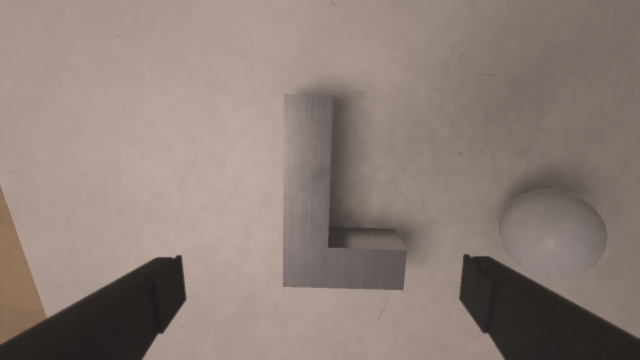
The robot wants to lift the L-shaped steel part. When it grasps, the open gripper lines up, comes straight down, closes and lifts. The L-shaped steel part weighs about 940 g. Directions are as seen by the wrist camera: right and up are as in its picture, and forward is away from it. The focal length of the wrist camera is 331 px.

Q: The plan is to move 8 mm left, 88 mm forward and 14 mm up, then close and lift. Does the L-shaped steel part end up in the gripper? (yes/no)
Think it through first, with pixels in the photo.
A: Open fingertips: (231, 209) and (382, 209)
Their height above the table: 17 mm
Way in: clear.
The fingers overlap it by 16 mm from their tips.
Width at the pads: 25 mm
Once gripped, the pads press on it head-on.
Weight: about 940 g
Center of mass: (324, 209), 10 mm horizontally from the middle of where it's gripped
The pads can hold that.
Answer: yes
